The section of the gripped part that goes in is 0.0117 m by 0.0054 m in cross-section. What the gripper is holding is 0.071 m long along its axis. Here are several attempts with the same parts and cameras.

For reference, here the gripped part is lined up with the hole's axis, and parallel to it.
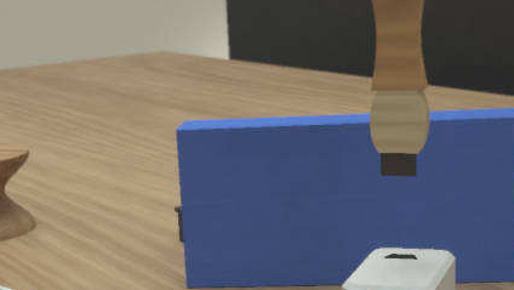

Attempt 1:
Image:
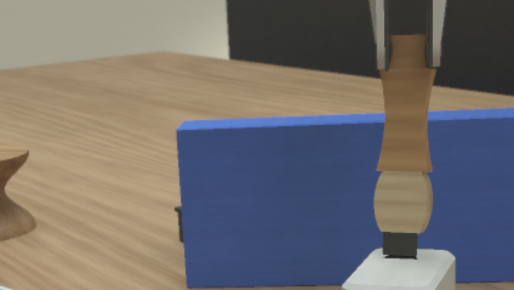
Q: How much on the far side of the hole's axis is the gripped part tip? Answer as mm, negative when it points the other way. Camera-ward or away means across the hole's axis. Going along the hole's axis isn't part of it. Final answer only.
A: +0.1
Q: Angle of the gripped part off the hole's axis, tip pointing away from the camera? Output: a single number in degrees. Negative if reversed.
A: -9.1
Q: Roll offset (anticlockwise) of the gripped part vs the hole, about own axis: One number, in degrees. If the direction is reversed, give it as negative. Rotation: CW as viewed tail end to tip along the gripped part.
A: -1.9
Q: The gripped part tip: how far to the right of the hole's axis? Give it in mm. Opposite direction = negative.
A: +0.1

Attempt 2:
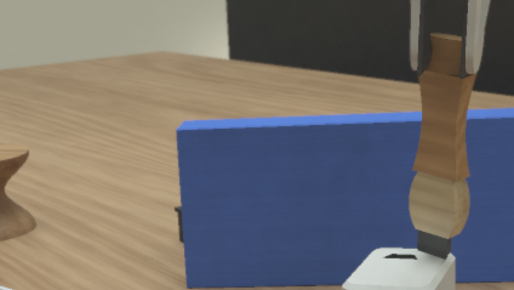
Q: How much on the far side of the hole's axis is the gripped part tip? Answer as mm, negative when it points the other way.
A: -2.0
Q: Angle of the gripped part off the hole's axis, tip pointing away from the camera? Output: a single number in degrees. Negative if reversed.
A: +7.9
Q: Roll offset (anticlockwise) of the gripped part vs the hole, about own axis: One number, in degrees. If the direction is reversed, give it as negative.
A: -25.0
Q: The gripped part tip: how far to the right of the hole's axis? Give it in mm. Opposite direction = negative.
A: +11.4

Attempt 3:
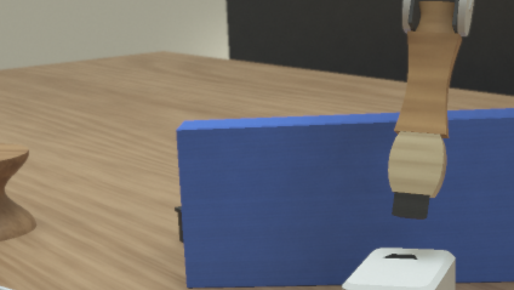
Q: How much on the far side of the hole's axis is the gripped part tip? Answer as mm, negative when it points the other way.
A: -1.0
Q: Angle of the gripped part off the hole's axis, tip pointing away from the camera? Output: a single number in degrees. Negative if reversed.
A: -20.1
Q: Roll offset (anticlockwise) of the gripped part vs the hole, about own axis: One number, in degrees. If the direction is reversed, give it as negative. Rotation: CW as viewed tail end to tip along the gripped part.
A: +1.9
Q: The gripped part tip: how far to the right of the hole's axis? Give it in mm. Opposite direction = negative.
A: +3.1
